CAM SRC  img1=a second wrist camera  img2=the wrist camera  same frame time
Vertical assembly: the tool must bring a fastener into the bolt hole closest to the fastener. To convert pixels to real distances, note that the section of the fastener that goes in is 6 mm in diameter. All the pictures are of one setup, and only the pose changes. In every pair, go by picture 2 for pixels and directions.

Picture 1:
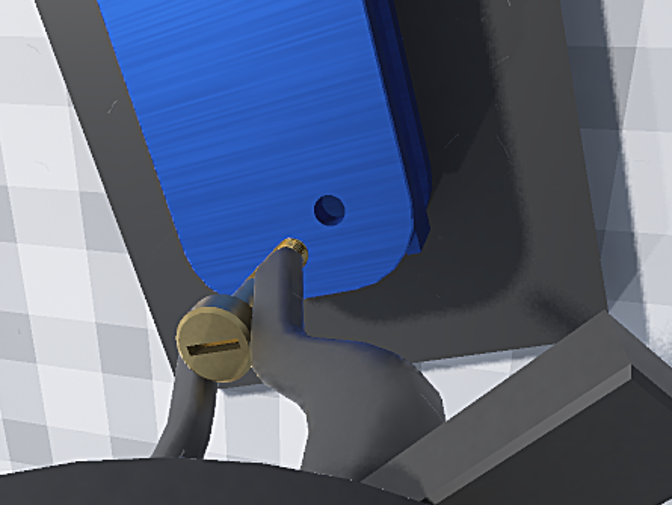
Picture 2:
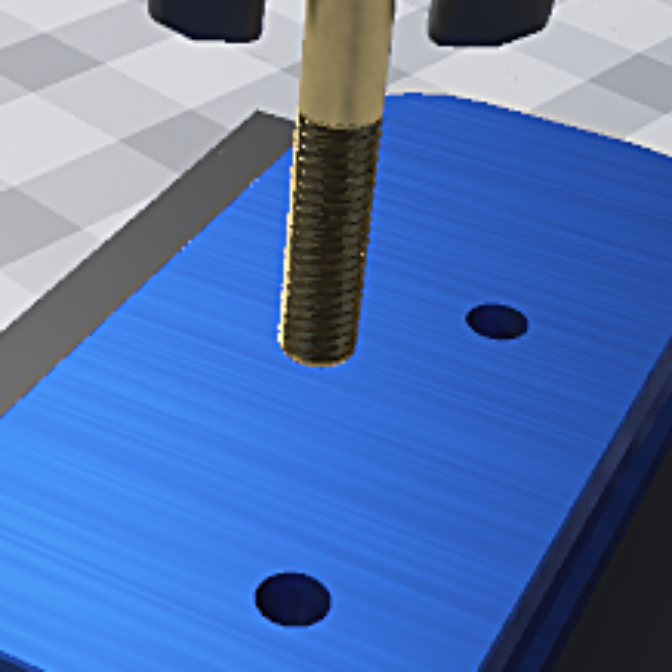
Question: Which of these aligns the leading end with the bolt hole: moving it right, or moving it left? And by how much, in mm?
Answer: 0.0 mm
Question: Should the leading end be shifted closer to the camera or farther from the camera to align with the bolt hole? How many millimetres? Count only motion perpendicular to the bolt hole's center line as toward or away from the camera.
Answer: 0.0 mm
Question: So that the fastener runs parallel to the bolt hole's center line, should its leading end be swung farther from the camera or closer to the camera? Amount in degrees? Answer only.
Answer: 0°
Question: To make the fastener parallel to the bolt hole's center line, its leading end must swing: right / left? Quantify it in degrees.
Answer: 0°
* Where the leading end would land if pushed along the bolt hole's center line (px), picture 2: [292, 599]

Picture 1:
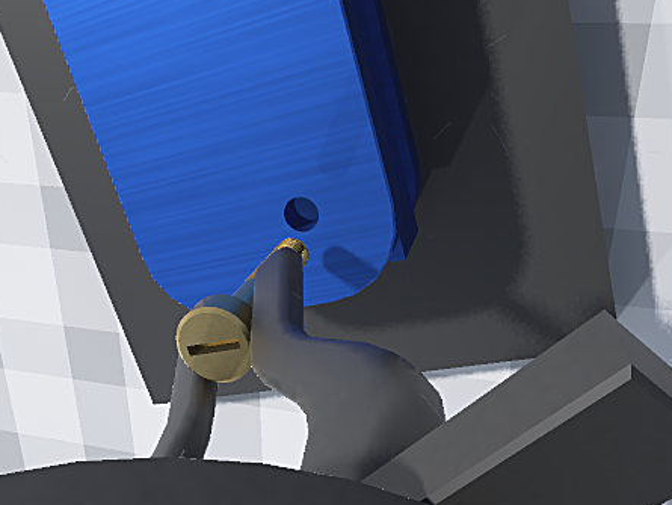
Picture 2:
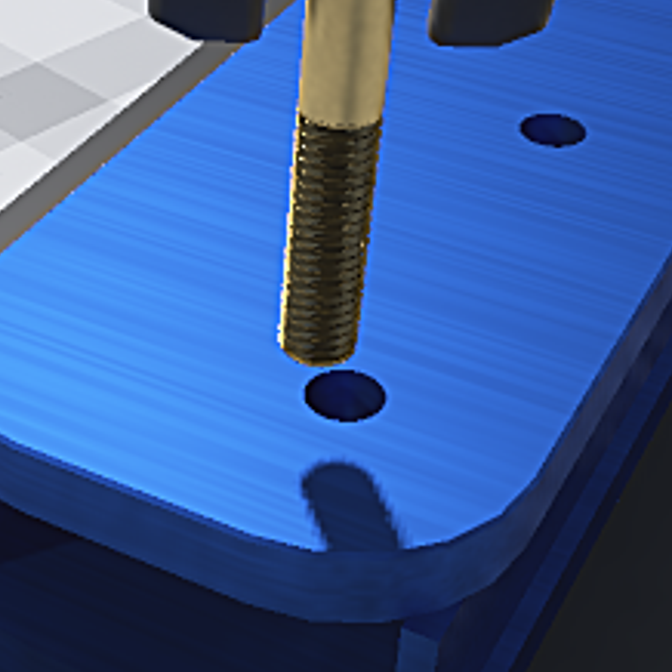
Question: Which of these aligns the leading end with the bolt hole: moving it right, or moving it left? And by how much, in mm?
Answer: Right, 2.4 mm
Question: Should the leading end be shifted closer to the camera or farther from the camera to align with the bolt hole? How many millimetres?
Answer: Farther, 3.9 mm
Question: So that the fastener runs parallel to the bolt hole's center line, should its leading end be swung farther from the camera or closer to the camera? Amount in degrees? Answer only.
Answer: Farther, 1°
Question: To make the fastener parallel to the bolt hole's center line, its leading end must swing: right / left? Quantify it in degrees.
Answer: Right, 2°
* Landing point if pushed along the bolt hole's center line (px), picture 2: [312, 424]

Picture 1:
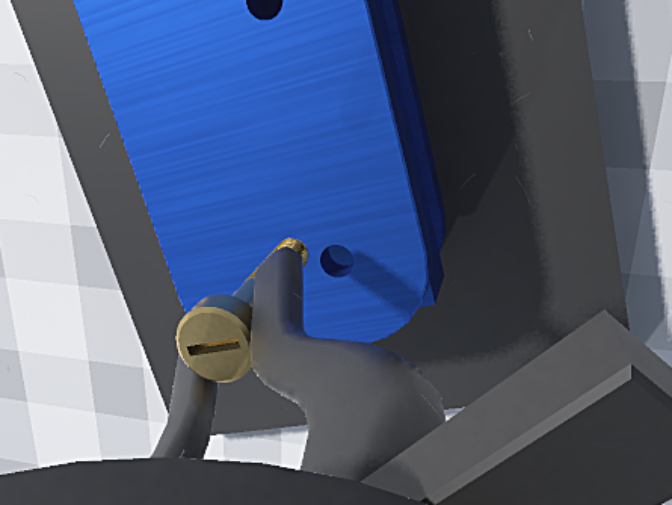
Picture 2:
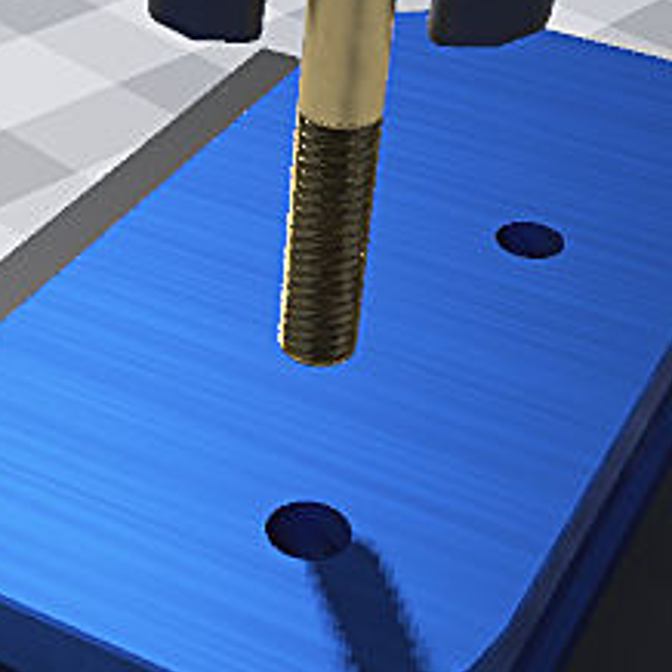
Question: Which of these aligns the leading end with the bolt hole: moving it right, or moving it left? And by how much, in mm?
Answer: Right, 0.7 mm
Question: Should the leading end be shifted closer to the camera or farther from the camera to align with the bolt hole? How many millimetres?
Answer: Closer, 7.4 mm
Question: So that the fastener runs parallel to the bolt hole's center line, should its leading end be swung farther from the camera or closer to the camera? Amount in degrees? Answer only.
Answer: 0°
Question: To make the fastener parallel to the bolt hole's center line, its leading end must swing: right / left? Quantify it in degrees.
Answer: 0°
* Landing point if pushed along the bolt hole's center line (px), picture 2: [305, 466]
